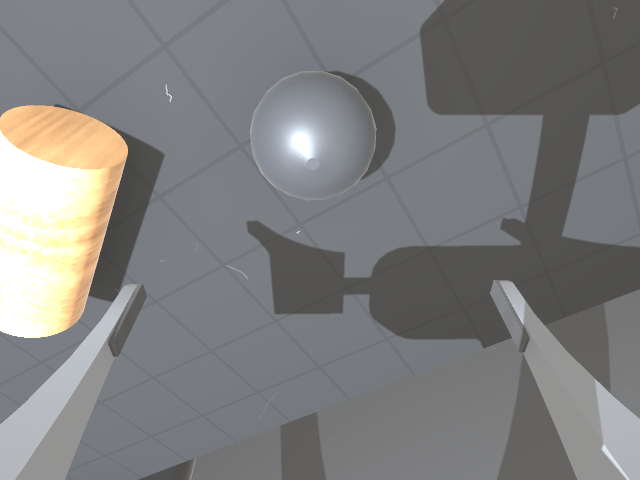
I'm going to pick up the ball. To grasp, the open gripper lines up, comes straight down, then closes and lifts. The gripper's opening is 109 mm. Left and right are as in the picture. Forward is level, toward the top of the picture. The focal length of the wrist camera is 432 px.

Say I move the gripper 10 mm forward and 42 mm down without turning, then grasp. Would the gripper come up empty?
Yes.

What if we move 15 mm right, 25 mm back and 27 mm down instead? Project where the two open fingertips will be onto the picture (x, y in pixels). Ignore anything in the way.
[219, 293] and [492, 290]

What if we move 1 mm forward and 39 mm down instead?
[177, 221] and [458, 218]

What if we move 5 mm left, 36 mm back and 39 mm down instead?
[181, 293] and [431, 291]

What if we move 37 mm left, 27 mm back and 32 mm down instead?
[94, 288] and [359, 285]
